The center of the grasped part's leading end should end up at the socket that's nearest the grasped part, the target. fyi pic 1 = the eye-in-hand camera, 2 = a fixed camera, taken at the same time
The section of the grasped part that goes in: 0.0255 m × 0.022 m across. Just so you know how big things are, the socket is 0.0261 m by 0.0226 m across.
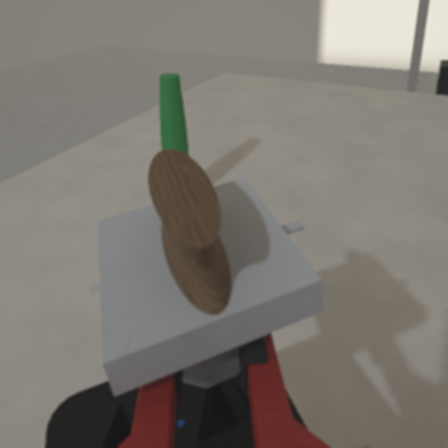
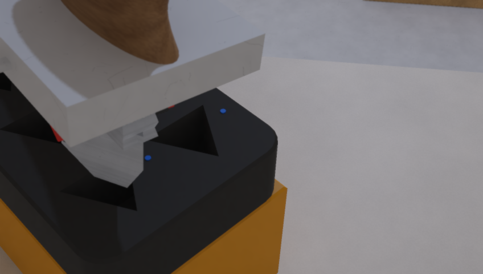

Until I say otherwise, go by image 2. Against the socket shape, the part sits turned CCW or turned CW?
CW
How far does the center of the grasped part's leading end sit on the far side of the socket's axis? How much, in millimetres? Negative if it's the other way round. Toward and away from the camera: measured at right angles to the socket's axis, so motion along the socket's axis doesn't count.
-4.7
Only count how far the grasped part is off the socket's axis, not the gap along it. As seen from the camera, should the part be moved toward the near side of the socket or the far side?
far
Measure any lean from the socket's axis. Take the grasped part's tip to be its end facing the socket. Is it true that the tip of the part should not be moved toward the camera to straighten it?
Yes
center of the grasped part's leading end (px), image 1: [218, 373]
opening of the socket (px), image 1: [225, 404]
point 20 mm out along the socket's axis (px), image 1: [224, 362]
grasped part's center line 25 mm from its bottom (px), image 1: [208, 321]
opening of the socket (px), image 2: [108, 183]
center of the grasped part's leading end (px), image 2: [115, 175]
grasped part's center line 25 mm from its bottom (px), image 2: [113, 110]
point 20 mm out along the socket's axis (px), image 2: [99, 138]
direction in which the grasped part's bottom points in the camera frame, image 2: [-0.10, 0.76, 0.65]
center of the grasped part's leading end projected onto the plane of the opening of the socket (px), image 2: [118, 192]
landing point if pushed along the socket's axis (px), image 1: [219, 389]
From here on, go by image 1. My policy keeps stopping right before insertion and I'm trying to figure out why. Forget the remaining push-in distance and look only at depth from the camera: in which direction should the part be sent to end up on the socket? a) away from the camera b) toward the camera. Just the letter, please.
b
